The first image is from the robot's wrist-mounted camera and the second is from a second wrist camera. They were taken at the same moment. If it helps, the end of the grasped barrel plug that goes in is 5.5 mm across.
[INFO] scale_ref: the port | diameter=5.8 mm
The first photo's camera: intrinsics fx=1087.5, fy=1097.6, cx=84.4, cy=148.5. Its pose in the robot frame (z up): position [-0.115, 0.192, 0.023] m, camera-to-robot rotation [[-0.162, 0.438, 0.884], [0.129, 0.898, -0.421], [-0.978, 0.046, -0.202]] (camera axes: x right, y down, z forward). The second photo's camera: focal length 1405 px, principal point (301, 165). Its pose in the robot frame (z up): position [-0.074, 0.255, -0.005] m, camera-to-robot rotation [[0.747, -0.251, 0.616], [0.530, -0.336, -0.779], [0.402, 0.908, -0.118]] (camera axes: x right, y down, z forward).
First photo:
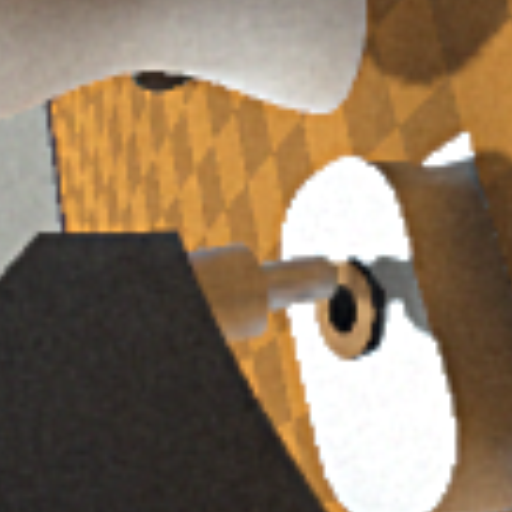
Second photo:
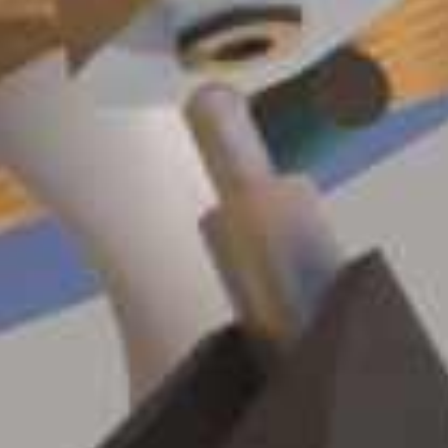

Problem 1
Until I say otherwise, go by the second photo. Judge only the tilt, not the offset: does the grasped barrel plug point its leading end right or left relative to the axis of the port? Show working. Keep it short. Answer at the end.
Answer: Leading end at (206, 92)
20 mm back along its center line: (295, 298)
If it were straight, that would be at (258, 312)
The difference has a component of 39.3 px right
At about 11.81 px/mm, that's 39.3 / 11.81 = 3.3 mm
Its rear end leans asin(3.3 / 20) = 9° that way, so its leading end points left
=> Left
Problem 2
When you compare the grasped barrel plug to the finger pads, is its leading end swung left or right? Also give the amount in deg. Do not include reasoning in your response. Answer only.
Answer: 0 deg
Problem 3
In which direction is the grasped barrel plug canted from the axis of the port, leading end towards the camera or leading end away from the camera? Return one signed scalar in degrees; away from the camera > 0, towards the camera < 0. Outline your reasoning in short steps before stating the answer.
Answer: If it were straight, the grasped barrel plug would be seen about 72° from end-on
It's seen about 70° from end-on
Its rear end leans 72 - 70 = 2° towards the camera, so its leading end points away from the camera
=> 2
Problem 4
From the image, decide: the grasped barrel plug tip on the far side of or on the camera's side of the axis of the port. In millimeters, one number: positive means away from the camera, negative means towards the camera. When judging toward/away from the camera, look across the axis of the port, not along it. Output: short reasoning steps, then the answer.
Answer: The second photo: leading end at (206, 92), port at (242, 49)
The first photo: leading end at (328, 274), port at (342, 309)
Let g be the gap along the axis, d the offset away from the second photo's camera, and s the offset to the right in the second photo
s ≈ -4.0 mm
In the second photo it looks 2.9 mm out along the axis: 0.94 g + 0.33 d + 0.01 s = 2.9
In the first photo it looks -4.0 mm across the axis (down is positive): -0.61 d + 0.79 s = -4.0
Solving: g = 2.6 mm, d = 1.4 mm
=> 1.4
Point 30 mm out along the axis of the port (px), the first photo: (108, 312)
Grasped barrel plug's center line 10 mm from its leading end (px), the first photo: (252, 289)
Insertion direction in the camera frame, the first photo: [0.92, 0.05, 0.38]
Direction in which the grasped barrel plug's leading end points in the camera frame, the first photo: [0.93, -0.12, 0.34]
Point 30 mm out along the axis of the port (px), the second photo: (325, 386)
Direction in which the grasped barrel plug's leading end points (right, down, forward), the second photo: [-0.40, -0.88, 0.28]
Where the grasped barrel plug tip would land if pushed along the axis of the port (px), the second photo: (199, 65)
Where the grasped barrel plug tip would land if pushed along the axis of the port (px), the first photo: (347, 274)
